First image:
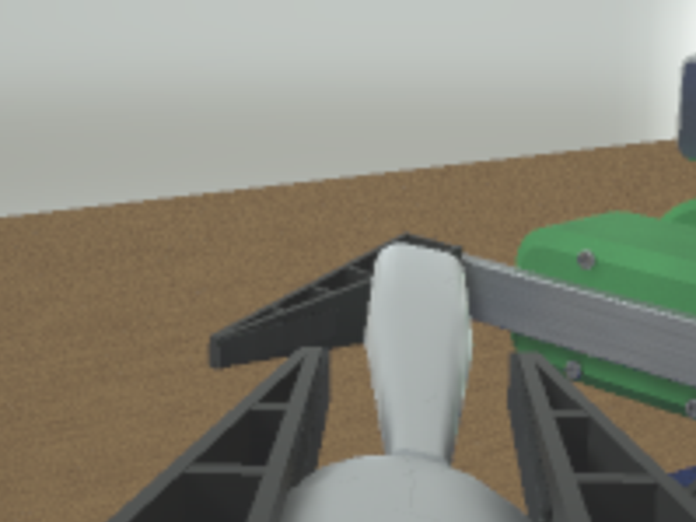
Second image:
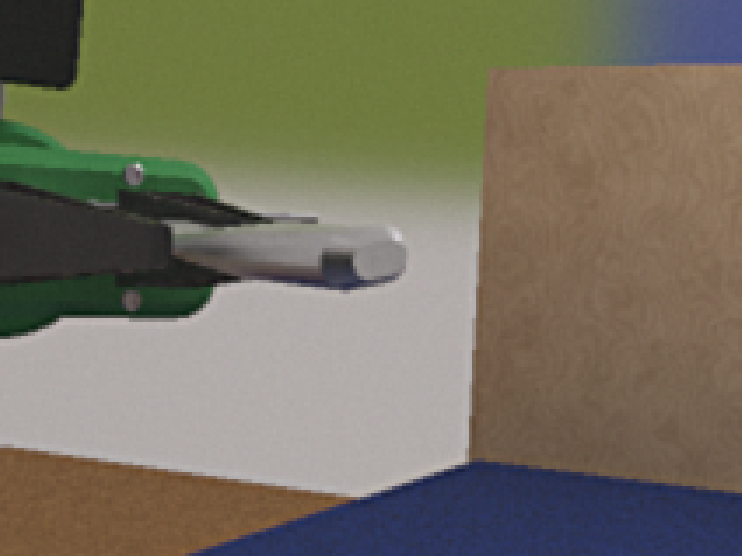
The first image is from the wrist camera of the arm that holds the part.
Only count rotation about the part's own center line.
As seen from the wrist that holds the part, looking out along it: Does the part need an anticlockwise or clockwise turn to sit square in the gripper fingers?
Anticlockwise

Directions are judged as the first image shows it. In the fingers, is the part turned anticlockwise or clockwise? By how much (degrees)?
11.1° clockwise

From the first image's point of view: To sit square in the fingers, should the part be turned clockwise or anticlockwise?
Anticlockwise

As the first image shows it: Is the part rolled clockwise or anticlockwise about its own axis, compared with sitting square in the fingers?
Clockwise
